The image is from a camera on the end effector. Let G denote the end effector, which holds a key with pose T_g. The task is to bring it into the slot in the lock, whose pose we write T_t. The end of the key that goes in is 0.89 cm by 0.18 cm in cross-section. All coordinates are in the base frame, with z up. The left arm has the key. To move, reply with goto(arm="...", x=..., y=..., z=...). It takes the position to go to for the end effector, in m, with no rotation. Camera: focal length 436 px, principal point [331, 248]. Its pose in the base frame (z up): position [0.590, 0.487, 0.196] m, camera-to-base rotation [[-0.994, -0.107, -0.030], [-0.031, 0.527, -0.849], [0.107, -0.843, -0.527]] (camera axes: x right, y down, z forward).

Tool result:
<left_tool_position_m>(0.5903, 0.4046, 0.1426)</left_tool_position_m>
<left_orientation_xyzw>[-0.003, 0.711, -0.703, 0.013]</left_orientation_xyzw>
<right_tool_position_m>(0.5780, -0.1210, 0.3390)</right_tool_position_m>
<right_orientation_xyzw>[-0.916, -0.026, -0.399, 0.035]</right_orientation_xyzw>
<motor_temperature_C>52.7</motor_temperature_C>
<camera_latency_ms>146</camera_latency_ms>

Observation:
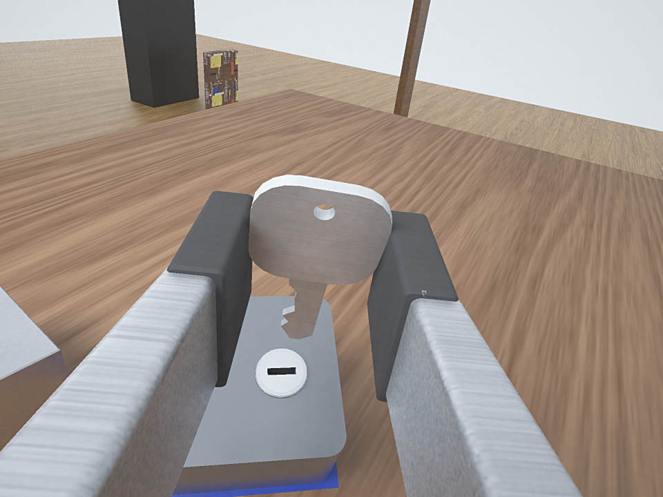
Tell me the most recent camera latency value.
146 ms
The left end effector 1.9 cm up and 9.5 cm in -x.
goto(arm="left", x=0.4953, y=0.4046, z=0.1616)
